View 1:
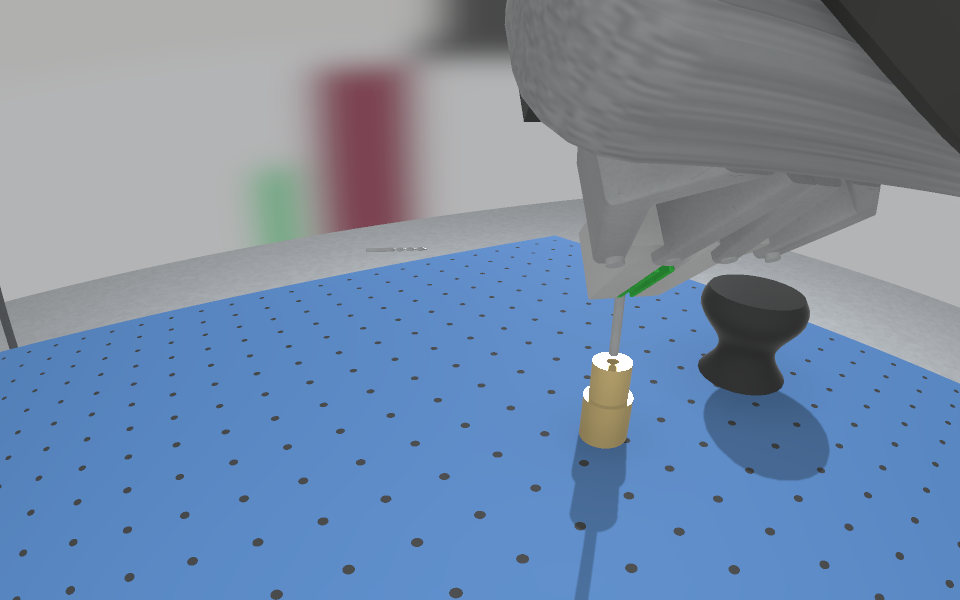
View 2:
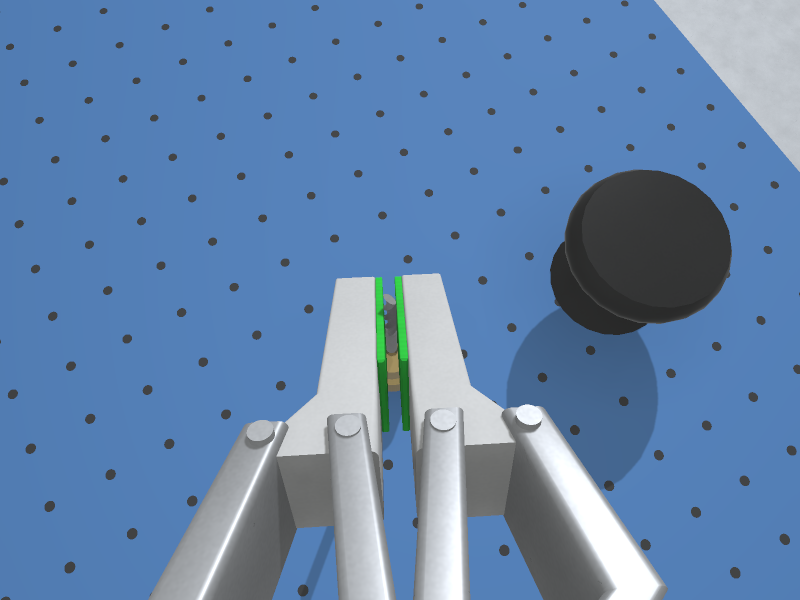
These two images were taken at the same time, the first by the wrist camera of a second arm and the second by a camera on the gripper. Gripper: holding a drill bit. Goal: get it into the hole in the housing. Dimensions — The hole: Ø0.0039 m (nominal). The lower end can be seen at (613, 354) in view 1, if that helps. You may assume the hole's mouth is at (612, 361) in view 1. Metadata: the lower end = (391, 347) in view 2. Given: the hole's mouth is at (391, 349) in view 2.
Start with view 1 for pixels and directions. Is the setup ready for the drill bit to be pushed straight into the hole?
Yes. It's lined up and straight, so slide it straight in.
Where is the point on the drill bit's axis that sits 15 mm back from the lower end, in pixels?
(618, 315)
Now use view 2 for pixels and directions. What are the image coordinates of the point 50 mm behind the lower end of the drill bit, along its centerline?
(389, 303)
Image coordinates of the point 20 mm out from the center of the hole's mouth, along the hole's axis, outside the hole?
(390, 335)
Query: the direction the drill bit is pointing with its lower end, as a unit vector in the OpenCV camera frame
[-0.02, 0.29, 0.96]
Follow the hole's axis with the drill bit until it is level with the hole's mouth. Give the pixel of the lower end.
(391, 349)
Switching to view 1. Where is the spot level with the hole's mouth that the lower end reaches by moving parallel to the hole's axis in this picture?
(612, 361)
